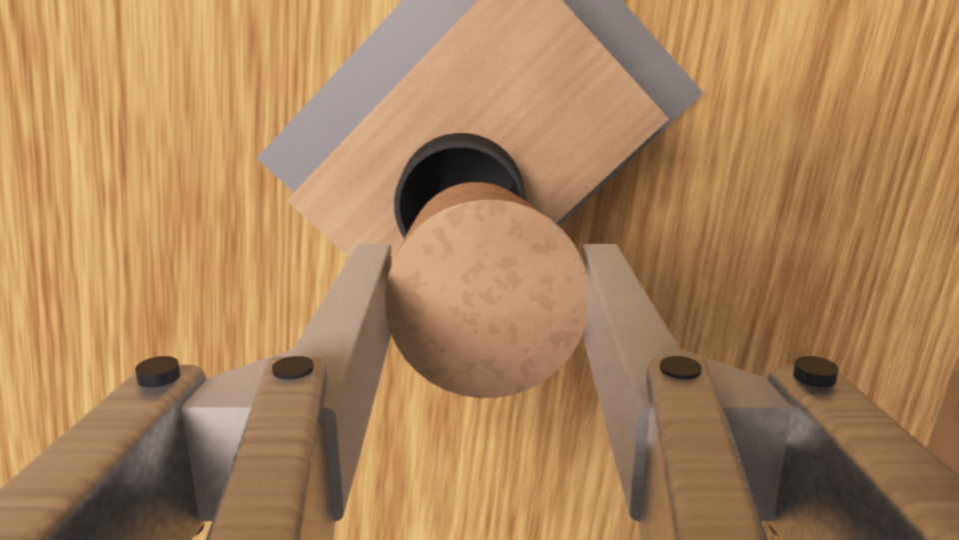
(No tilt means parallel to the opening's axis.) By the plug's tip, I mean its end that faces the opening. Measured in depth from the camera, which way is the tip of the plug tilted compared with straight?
Away from the camera
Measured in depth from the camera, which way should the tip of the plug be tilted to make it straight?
Toward the camera
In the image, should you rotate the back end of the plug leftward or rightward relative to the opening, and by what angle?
Leftward, 2.7°
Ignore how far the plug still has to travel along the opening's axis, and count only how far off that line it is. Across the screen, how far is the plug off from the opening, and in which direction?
4.5 mm to the right
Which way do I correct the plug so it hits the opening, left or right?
left
